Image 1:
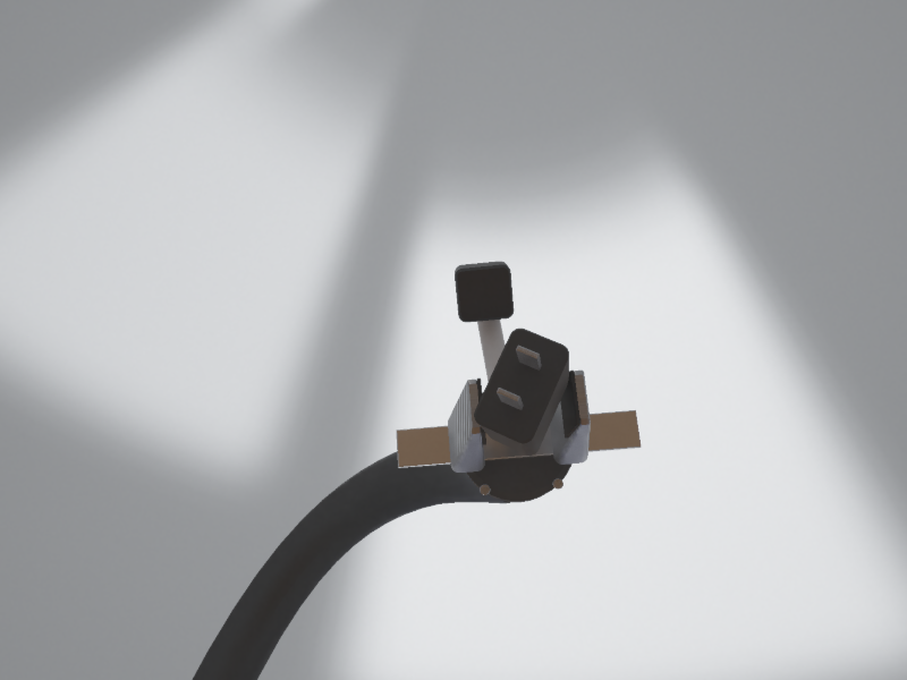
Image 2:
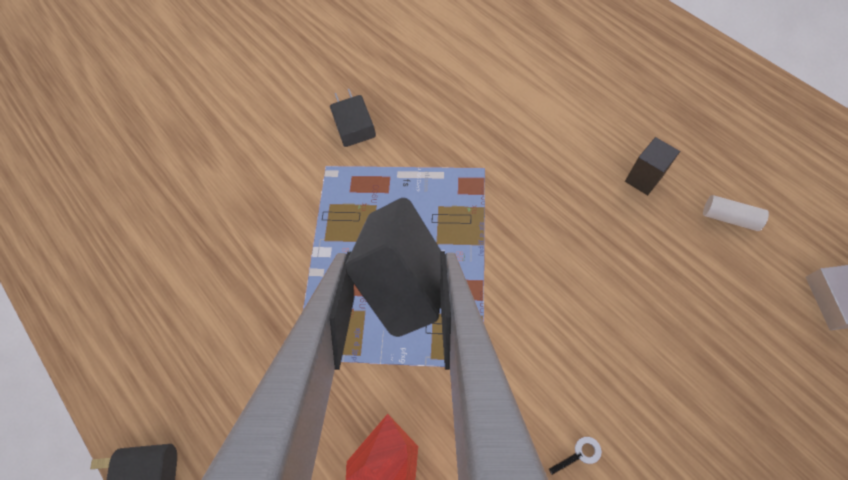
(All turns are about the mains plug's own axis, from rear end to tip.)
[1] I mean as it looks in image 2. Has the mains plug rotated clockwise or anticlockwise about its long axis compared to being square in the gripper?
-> anticlockwise
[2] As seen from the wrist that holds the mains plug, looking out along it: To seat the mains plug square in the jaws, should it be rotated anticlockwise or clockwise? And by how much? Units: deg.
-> 30° clockwise
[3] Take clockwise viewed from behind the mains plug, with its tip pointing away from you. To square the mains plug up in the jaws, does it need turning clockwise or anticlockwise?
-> clockwise
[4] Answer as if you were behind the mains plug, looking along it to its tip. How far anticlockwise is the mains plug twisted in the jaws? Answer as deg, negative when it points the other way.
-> 30
